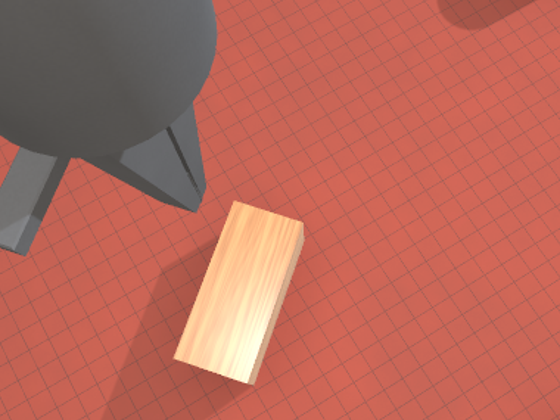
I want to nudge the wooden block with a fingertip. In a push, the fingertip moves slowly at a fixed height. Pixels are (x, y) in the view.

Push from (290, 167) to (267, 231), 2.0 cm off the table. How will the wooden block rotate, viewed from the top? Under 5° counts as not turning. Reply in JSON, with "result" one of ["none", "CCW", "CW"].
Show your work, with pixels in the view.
In the view, it goes mostly down.
The center of mass is at (244, 294).
The push's line passes through the center of mass.
Pushing down, through the center of mass, slides it with almost no turn.
Answer: {"result": "none"}
